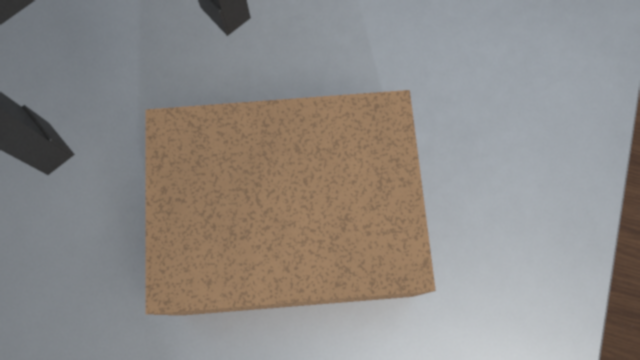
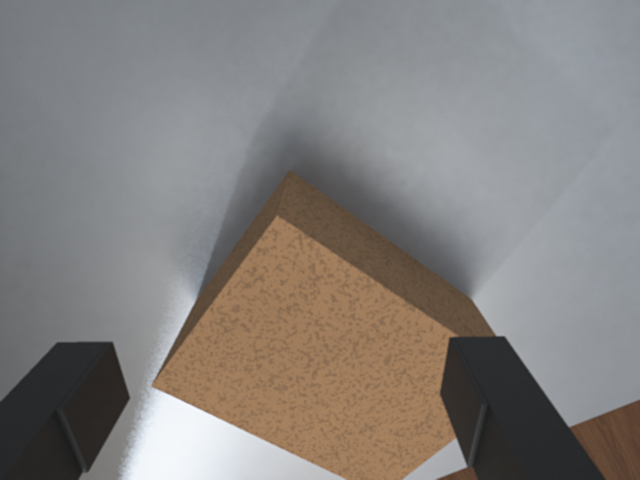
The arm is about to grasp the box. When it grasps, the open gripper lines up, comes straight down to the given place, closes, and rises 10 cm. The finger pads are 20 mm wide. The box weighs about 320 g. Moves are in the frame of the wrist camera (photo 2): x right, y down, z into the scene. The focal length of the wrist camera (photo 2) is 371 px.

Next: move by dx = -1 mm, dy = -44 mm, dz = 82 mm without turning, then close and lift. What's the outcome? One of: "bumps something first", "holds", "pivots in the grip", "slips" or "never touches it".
slips
